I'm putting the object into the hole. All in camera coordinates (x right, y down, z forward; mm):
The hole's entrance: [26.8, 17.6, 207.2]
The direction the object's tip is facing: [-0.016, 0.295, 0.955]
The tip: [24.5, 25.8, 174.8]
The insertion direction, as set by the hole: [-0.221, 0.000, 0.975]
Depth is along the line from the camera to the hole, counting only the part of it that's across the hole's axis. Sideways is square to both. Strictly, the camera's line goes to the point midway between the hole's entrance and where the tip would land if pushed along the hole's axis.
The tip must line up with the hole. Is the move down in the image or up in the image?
Up

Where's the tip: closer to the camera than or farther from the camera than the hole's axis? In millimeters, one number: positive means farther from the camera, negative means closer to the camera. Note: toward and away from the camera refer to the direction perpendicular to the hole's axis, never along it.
-6

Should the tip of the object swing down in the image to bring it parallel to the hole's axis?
No

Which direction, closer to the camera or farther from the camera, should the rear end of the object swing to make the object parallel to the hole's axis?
Farther
